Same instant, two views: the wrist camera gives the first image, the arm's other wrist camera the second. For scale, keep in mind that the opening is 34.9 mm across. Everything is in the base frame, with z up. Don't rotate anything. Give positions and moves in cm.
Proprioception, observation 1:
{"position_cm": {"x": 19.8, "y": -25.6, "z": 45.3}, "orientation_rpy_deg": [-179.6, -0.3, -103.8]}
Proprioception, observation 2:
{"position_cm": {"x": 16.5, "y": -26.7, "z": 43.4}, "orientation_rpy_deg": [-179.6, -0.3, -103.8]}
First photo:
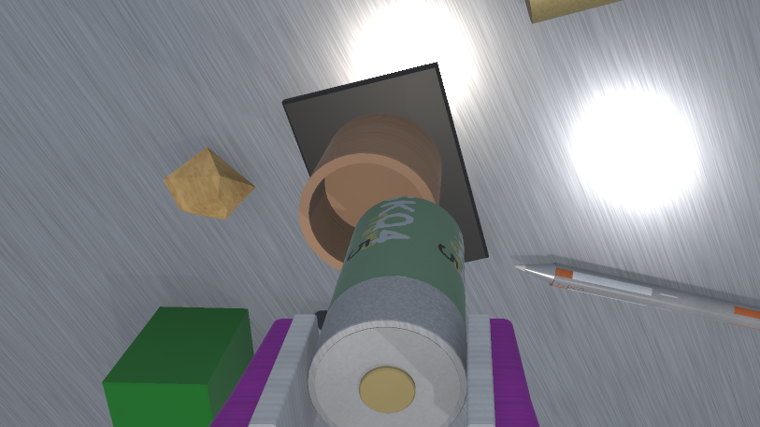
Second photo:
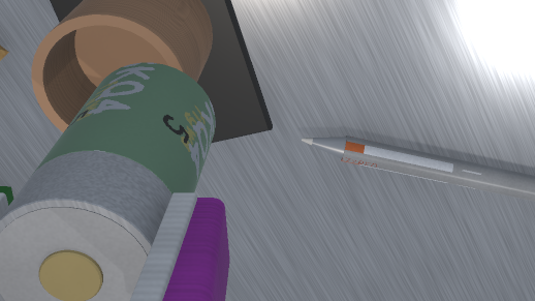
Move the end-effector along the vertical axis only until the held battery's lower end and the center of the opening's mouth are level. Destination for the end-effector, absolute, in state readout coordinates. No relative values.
{"x": 16.5, "y": -26.7, "z": 43.1}

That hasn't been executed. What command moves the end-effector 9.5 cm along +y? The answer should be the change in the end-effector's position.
{"x": 0.0, "y": 9.5, "z": 0.0}
